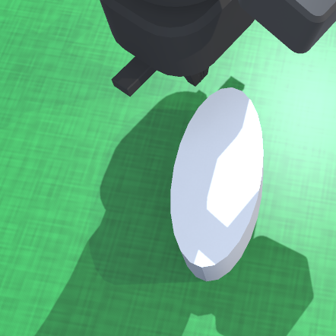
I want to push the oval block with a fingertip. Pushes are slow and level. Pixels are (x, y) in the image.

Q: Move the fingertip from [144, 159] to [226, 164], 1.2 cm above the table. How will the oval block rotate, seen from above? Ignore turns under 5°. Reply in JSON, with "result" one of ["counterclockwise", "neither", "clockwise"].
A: {"result": "clockwise"}
